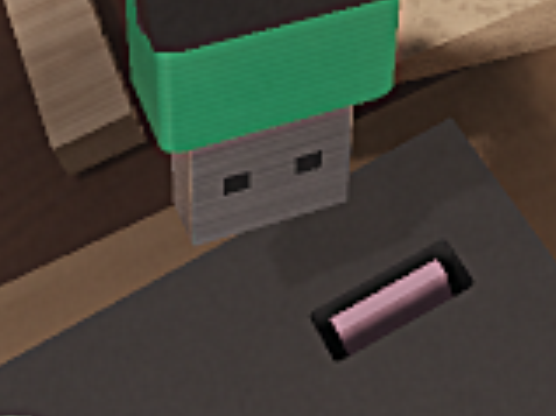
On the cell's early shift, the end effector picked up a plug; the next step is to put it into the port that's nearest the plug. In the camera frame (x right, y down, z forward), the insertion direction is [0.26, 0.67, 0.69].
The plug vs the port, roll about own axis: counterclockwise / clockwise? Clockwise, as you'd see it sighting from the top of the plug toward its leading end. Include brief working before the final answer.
Across its leading end, its midline runs from (182, 225) to (337, 180)
Matched to the port, that would run from (184, 228) to (335, 176)
So it's rolled about 3° clockwise
Answer: clockwise
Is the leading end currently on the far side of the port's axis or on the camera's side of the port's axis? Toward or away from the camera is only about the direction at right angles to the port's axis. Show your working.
Leading end at (260, 202), port at (391, 299)
Gap along the axis ≈ 14.4 mm
Pushed straight in, it lands at (306, 299)
Its miss has a component of 34.6 px away from the camera
Scale that way ≈ 11.29 px/mm
Offset = 34.6 / 11.29 = 3.1 mm
Answer: far side
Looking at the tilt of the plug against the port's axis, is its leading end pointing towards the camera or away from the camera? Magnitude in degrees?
towards, 2°
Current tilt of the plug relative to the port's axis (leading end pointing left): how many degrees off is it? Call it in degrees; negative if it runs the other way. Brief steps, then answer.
Leading end at (260, 202)
10 mm back along its center line: (261, 107)
If it were straight, that would be at (223, 123)
The difference has a component of 40.9 px right
At about 14.7 px/mm, that's 40.9 / 14.7 = 2.8 mm
Its top leans asin(2.8 / 10) = 16° that way, so its leading end points left
Answer: 16
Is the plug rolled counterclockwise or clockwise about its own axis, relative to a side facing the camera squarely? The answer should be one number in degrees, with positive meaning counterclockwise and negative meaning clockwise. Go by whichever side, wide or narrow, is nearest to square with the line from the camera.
21
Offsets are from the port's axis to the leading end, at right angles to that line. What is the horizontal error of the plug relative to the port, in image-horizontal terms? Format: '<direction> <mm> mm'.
left 6.1 mm
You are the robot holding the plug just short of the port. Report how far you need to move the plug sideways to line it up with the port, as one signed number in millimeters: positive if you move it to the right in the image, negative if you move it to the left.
+6.1 mm
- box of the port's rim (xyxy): [307, 237, 476, 364]
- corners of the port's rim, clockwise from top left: (307, 313), (444, 237), (476, 284), (335, 364)
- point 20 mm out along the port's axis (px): (336, 157)
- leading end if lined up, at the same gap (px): (352, 200)
